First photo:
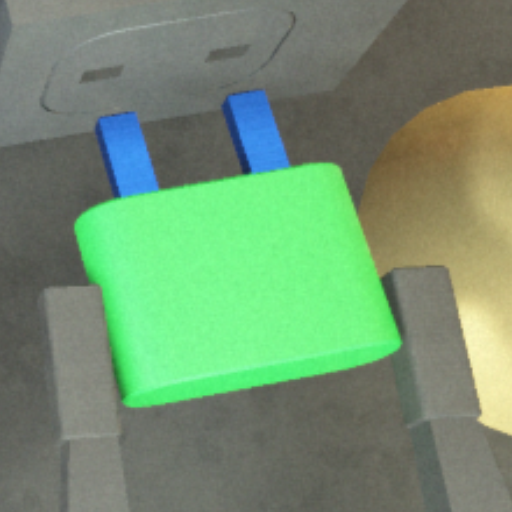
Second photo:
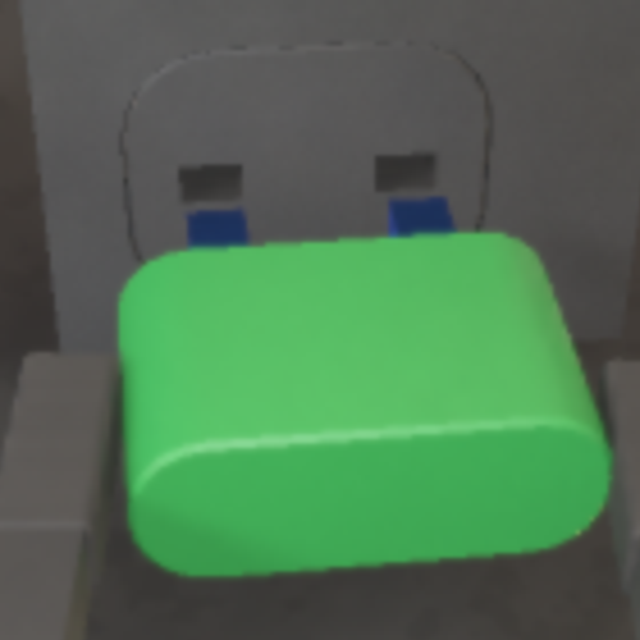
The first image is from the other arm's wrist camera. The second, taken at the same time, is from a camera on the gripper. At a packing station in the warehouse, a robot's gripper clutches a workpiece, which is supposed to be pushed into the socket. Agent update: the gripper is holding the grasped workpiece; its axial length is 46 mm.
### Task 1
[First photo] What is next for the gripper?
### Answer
It's lined up and straight, so guide it straight in.
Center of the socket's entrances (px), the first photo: (164, 63)
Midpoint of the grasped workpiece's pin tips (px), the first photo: (177, 106)
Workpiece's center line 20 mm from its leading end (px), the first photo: (212, 218)
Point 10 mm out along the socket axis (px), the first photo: (181, 117)
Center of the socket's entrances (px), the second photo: (308, 177)
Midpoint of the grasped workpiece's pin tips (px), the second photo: (316, 217)
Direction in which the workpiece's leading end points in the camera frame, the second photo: [-0.13, -0.64, 0.76]
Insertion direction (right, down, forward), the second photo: [-0.13, -0.64, 0.76]
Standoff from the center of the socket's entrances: 8 mm
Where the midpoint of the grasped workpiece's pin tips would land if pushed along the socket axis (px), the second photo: (308, 178)
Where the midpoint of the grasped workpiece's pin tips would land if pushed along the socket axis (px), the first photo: (164, 63)
